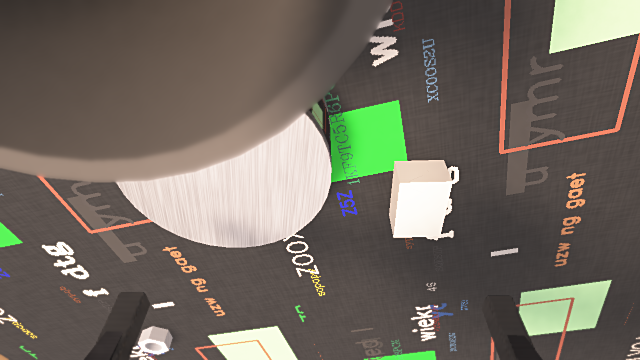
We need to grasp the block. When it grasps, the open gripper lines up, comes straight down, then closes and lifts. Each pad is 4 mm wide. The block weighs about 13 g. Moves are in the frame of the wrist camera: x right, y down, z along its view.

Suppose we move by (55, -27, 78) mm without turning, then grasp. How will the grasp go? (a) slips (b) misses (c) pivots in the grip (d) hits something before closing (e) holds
e

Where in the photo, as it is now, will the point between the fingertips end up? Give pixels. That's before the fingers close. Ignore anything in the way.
(424, 200)

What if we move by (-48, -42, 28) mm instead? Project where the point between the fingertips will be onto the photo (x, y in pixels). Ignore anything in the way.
(192, 168)

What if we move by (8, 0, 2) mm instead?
(341, 297)
